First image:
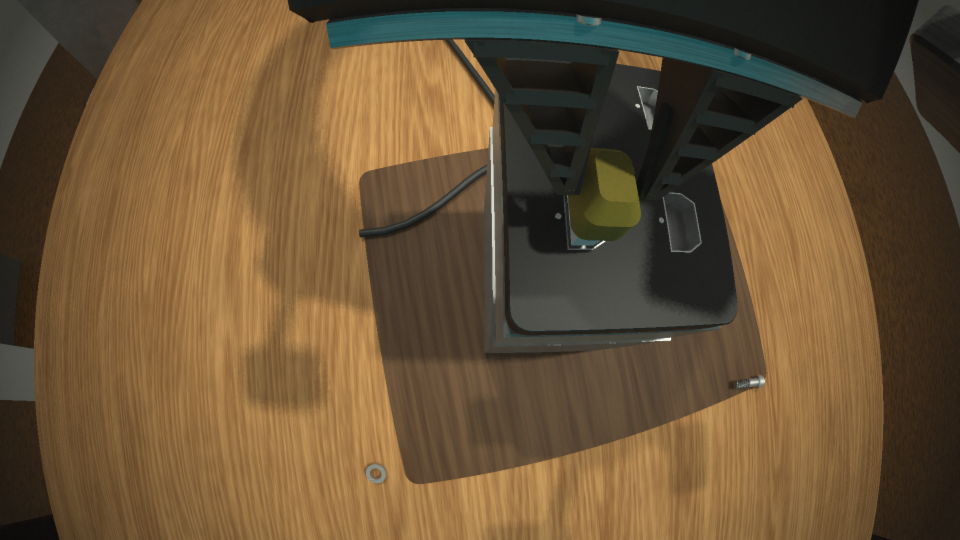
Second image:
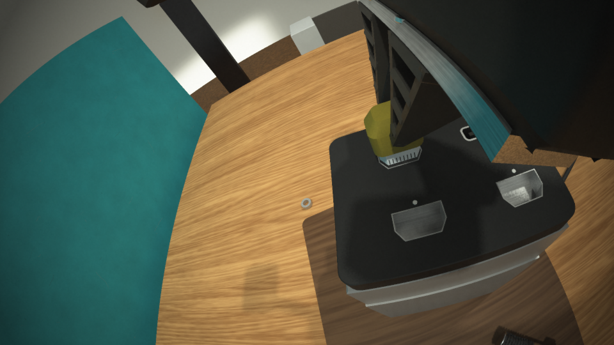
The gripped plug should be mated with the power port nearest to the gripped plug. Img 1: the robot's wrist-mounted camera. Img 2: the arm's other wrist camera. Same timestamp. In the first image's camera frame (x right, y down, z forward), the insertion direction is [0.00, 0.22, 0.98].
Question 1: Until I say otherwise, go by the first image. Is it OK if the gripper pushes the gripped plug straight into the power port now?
Yes. It's lined up and straight, so guide it straight in.

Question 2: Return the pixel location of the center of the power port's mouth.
(585, 217)

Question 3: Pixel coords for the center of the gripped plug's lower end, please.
(586, 215)

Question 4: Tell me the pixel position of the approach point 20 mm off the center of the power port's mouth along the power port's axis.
(604, 191)

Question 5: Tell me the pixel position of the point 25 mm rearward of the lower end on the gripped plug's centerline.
(612, 180)

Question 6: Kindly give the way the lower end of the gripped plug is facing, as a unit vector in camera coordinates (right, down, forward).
[-0.02, 0.22, 0.98]

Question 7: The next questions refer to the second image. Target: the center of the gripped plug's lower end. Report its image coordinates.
(399, 152)

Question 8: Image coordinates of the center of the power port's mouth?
(399, 154)

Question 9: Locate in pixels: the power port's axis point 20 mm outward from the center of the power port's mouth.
(392, 125)

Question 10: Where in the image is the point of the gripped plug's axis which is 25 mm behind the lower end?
(390, 114)

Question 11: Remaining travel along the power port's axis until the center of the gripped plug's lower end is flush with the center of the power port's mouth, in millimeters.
1.6 mm

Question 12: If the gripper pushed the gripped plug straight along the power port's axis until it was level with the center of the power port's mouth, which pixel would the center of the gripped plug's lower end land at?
(400, 154)

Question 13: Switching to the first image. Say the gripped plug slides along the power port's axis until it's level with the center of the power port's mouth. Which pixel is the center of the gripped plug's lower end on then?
(585, 216)
